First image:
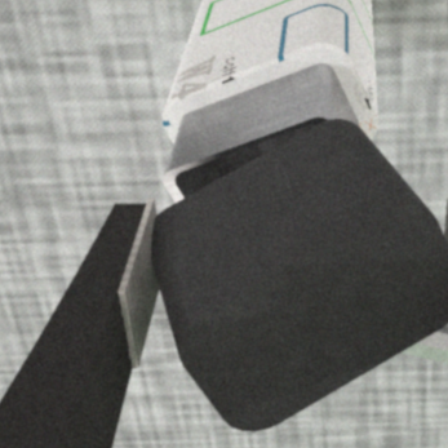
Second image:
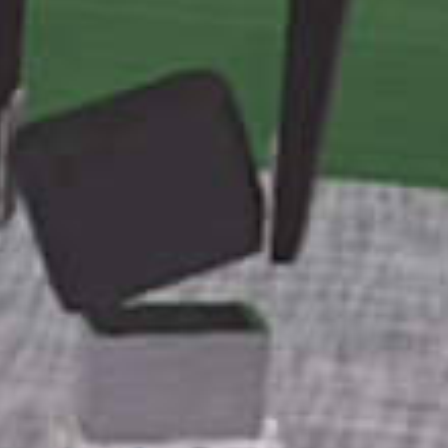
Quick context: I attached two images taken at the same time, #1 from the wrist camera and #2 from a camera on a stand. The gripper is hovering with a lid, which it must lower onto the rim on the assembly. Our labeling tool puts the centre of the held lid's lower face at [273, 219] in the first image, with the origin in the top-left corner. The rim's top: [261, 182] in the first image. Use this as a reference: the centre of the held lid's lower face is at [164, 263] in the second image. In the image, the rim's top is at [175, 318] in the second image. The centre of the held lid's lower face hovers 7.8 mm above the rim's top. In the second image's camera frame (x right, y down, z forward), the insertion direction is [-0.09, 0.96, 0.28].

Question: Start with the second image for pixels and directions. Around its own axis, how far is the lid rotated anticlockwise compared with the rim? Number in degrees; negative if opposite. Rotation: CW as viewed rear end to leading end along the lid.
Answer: -1
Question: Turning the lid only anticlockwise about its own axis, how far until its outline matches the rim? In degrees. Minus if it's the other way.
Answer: 1
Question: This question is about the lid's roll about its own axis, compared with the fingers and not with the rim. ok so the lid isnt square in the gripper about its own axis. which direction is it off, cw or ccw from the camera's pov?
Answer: ccw
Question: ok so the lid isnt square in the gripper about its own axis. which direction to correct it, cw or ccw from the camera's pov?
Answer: cw
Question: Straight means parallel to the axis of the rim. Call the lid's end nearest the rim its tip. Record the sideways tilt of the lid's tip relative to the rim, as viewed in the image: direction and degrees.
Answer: Right, 20°
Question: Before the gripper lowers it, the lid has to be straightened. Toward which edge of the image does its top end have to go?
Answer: Right
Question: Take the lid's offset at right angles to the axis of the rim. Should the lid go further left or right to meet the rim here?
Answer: right
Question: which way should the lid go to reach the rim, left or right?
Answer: right
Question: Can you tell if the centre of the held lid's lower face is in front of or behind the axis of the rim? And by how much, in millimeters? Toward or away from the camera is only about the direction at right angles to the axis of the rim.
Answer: Behind, 1.1 mm
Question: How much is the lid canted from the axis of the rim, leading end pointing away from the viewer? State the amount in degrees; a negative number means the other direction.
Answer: 2
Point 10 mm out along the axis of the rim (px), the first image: [255, 224]
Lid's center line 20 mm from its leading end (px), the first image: [320, 304]
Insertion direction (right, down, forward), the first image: [0.00, -0.55, 0.84]
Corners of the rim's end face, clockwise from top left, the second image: [76, 303], [251, 299], [274, 333], [95, 337]
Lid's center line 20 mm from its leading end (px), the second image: [124, 136]
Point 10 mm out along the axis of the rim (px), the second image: [179, 252]
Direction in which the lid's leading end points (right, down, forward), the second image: [0.26, 0.91, 0.32]
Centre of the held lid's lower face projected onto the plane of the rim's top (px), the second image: [160, 314]
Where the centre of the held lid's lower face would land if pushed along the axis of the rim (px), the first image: [277, 186]
